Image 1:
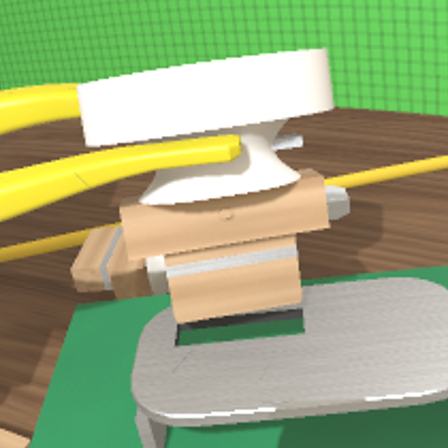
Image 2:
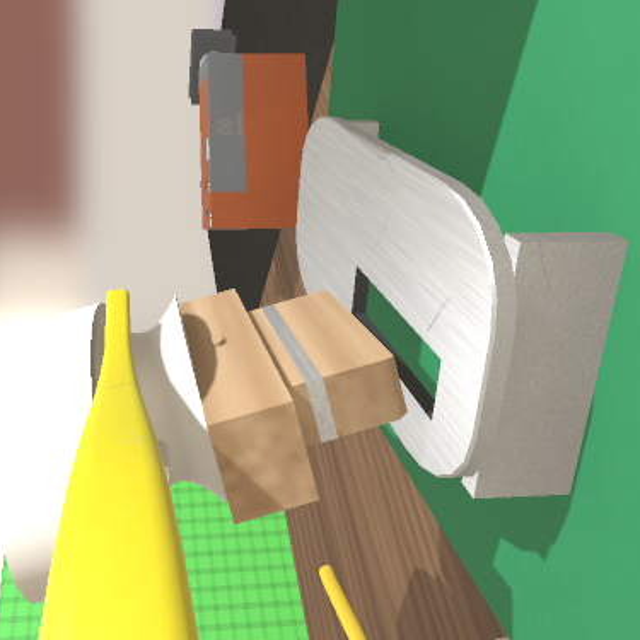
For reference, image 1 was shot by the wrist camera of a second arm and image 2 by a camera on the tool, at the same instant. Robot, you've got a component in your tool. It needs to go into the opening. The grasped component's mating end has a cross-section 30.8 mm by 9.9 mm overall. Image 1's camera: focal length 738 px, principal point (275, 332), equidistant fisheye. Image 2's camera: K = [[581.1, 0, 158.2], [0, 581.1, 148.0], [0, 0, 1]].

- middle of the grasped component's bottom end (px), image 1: (237, 307)
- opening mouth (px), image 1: (239, 327)
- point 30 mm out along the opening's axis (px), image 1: (221, 218)
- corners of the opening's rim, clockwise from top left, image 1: (178, 321), (302, 308), (304, 333), (174, 346)
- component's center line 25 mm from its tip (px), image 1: (222, 207)
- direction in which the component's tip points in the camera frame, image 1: [0.13, 0.93, 0.34]
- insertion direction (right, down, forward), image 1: [0.11, 0.80, 0.59]
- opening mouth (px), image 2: (389, 332)
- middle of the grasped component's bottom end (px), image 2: (363, 343)
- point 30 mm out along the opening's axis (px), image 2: (221, 337)
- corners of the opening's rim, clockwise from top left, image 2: (356, 265), (441, 359), (431, 421), (351, 313)
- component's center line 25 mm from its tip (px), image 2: (228, 382)
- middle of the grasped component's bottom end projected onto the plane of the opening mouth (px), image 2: (387, 342)
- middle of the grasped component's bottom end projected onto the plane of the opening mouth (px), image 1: (240, 322)
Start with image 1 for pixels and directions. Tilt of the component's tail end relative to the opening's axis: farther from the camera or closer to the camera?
farther
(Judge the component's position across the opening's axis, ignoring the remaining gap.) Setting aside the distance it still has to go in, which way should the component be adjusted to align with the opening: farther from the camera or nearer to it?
Nearer
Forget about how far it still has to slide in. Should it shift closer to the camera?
Yes
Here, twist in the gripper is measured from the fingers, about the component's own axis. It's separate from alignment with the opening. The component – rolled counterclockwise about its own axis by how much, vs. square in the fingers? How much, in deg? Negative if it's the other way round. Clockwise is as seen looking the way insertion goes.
12.0
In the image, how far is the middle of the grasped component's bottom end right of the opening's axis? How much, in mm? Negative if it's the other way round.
0.4
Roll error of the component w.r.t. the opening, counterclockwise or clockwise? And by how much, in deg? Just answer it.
9.4° counterclockwise
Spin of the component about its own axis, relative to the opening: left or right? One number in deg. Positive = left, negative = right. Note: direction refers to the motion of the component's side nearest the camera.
-9.4
